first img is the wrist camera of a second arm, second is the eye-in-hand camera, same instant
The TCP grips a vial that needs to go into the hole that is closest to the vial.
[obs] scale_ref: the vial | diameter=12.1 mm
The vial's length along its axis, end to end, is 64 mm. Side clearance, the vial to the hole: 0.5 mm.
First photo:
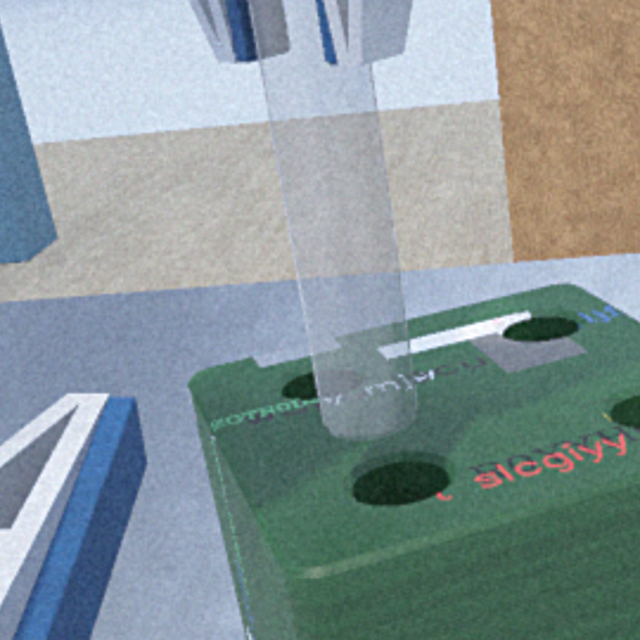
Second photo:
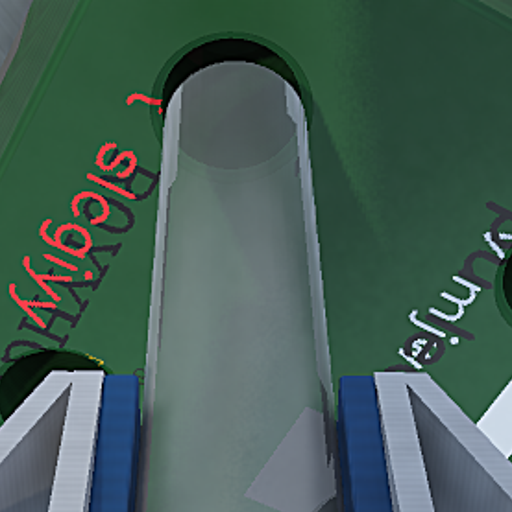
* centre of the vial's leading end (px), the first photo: (371, 420)
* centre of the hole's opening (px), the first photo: (399, 477)
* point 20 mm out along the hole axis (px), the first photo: (378, 335)
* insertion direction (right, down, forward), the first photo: [0.11, 0.89, 0.45]
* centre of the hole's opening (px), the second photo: (231, 110)
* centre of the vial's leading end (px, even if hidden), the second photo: (235, 123)
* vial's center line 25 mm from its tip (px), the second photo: (236, 271)
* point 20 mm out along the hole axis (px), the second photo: (232, 213)
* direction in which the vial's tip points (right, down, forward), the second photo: [-0.01, -0.60, 0.80]
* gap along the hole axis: 9.5 mm
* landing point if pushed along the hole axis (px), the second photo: (234, 78)
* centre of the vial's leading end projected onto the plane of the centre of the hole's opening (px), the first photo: (382, 487)
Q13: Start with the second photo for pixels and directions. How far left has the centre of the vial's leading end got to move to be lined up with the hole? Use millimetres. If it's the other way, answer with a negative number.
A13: 0.3
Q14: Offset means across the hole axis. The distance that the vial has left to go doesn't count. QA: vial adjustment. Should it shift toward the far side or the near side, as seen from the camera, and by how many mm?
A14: Far side, 3.1 mm
